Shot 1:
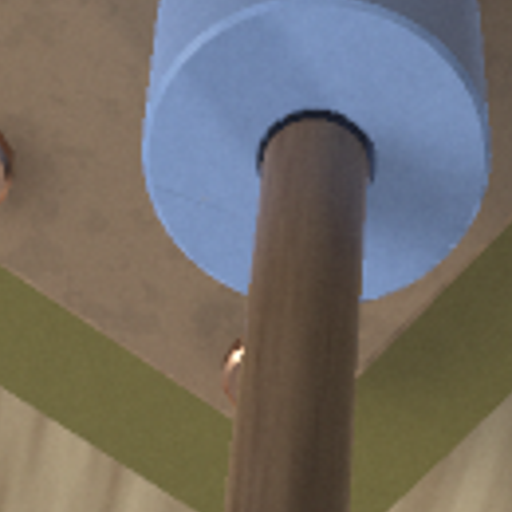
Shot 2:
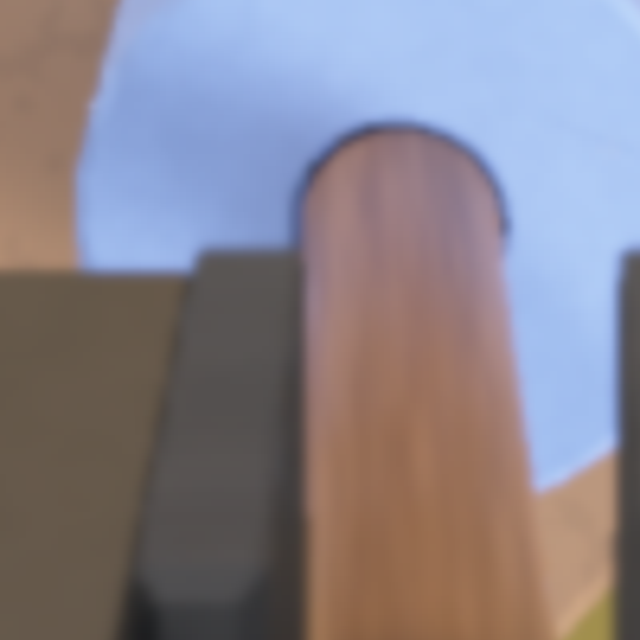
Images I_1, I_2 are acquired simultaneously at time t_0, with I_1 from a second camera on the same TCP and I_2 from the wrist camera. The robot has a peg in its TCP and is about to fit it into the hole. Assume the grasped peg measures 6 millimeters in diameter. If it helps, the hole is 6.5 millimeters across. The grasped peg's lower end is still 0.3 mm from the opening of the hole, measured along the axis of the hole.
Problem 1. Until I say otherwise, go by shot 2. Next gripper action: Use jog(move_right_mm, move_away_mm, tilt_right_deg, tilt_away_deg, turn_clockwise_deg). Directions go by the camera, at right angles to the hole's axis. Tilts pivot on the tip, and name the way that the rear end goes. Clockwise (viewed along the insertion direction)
jog(-0.1, 0.1, -2, 1, 0)
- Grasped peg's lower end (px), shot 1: x=315, y=166
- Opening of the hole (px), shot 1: x=316, y=162
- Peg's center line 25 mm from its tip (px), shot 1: x=293, y=426
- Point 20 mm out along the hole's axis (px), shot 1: x=313, y=358
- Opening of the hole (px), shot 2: x=398, y=226
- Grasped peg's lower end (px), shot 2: x=400, y=225
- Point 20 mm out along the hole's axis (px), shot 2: x=388, y=463
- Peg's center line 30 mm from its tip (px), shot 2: x=426, y=592
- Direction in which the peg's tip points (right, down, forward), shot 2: [-0.03, -0.36, 0.93]
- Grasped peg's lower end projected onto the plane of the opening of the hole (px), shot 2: x=400, y=222
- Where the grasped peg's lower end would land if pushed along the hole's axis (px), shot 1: x=315, y=164
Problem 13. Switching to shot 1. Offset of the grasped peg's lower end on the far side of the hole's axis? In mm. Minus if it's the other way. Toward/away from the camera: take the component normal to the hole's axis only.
0.1
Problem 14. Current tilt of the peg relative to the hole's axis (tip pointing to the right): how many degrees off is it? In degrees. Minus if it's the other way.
2
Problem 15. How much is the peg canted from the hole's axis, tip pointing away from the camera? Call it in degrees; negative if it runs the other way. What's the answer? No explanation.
-1
